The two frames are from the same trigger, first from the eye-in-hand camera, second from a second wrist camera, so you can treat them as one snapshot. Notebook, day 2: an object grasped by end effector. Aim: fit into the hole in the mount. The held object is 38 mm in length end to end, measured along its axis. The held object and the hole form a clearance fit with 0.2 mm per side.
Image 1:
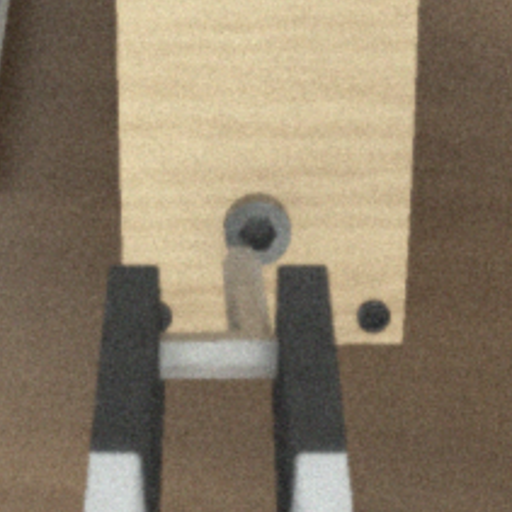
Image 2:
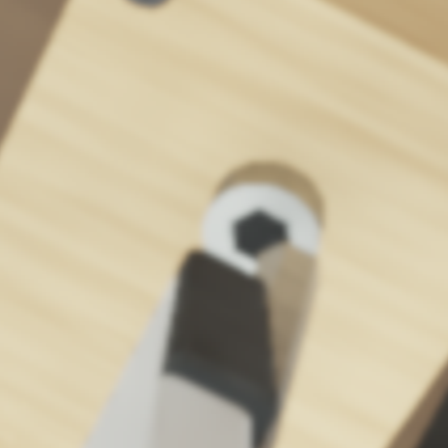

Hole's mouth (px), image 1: (257, 234)
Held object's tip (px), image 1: (240, 261)
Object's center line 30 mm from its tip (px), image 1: (250, 339)
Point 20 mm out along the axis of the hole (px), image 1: (262, 275)
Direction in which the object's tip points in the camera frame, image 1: [-0.03, -0.32, 0.95]
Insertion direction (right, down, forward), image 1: [0.00, -0.29, 0.96]
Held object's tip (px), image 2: (290, 268)
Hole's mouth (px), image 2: (260, 237)
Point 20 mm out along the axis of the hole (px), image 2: (223, 355)
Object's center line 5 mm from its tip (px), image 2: (281, 296)
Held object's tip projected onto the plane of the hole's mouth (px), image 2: (299, 232)
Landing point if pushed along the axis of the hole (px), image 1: (240, 248)
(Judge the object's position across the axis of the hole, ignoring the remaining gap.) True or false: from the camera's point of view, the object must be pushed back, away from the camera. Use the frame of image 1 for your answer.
False
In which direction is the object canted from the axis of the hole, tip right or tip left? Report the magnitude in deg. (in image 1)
Left, 1.4°
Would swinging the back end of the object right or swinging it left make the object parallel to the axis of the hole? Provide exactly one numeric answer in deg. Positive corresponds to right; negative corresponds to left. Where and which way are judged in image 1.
-1.4
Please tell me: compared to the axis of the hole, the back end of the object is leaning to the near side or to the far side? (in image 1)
Far side
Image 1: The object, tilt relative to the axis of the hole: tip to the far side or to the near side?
Near side
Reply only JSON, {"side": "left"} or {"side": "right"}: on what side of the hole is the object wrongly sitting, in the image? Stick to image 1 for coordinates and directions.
{"side": "left"}
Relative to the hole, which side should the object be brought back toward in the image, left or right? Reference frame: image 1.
Right
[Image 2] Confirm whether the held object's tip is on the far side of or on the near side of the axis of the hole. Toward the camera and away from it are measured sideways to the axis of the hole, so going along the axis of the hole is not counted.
Near side
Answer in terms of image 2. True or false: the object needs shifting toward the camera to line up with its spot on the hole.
False
